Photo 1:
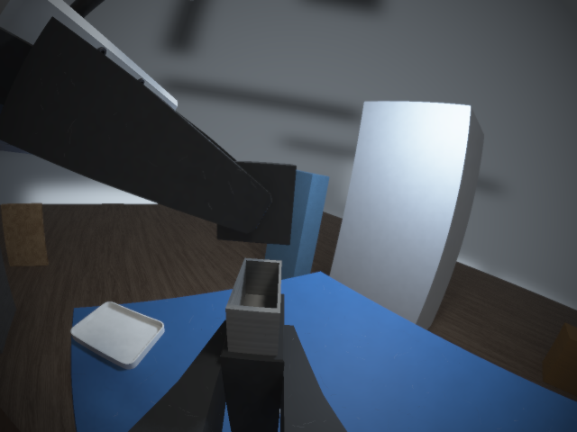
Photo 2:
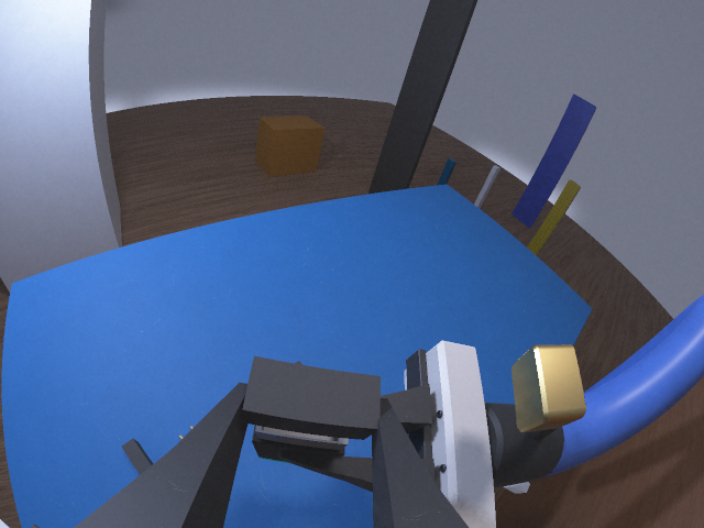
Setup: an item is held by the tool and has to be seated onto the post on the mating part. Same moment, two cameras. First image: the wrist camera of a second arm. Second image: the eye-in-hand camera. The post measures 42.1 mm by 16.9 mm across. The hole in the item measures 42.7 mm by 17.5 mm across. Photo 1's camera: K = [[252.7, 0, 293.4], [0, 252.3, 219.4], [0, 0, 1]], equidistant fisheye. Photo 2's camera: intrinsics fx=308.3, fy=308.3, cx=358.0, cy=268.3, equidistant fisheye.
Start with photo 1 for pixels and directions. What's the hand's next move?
It's lined up and straight, so slide it straight on.

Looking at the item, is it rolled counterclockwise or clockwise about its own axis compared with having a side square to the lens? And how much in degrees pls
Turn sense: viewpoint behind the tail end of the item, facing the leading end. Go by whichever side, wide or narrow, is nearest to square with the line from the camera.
5° clockwise

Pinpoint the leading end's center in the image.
[260, 222]

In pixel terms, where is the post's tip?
[258, 280]

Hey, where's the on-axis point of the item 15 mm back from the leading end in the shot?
[263, 180]

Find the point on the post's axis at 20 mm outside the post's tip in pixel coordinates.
[260, 229]

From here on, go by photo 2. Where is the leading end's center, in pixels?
[308, 410]

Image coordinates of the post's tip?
[303, 421]

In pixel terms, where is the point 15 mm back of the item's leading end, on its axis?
[313, 399]

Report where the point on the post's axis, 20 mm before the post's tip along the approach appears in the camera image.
[308, 411]

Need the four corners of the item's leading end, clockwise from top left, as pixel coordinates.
[256, 377], [365, 394], [363, 440], [247, 423]

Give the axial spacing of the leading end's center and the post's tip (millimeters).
22.5

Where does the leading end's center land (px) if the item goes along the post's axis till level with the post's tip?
[303, 422]

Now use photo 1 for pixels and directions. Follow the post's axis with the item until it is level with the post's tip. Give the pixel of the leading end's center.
[258, 280]
